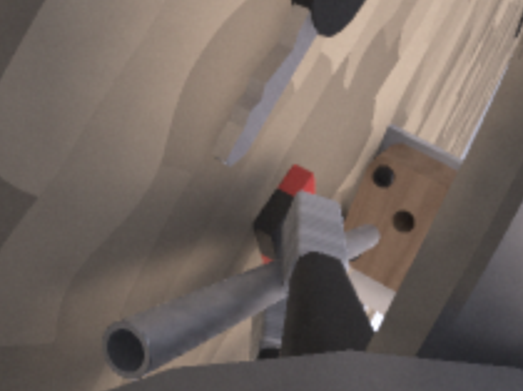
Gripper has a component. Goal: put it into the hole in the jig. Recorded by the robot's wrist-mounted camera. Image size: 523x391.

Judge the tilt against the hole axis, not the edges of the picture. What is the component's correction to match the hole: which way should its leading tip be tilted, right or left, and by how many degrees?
Right, 4.8 degrees
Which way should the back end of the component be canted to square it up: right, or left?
It should be canted left.
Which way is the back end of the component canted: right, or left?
It's canted right.
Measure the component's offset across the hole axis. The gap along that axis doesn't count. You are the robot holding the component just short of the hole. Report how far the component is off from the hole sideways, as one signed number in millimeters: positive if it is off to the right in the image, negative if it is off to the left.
-5 mm
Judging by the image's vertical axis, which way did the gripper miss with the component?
Up
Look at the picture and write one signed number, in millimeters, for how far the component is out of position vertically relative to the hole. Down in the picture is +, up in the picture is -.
-2 mm
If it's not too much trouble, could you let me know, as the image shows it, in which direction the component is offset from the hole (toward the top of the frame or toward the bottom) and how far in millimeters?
Toward the top of the frame, 2 mm
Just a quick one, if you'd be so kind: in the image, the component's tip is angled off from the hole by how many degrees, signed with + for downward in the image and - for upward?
+16.2°
